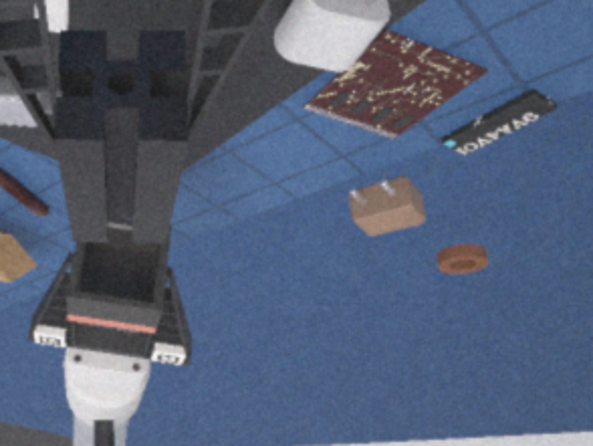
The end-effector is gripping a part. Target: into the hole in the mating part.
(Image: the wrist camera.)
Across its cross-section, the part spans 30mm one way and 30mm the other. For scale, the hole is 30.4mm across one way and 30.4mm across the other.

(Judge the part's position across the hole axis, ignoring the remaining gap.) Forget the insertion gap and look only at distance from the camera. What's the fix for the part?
Move it away from the camera.
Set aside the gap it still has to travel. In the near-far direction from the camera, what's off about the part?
It's too near the camera.
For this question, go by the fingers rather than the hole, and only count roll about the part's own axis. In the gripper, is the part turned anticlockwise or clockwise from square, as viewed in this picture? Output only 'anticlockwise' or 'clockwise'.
clockwise
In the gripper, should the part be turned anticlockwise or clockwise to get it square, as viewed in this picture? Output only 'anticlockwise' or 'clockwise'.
anticlockwise
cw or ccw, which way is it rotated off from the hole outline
ccw
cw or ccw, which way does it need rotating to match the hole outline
cw
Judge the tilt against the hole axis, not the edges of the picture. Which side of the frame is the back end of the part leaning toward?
Left
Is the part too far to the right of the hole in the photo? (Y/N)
N
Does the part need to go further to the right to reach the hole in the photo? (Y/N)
Y
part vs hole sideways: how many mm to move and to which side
3.3 mm, right
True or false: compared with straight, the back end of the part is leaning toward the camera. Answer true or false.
true
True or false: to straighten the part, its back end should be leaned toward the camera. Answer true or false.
false
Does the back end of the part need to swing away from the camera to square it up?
Yes
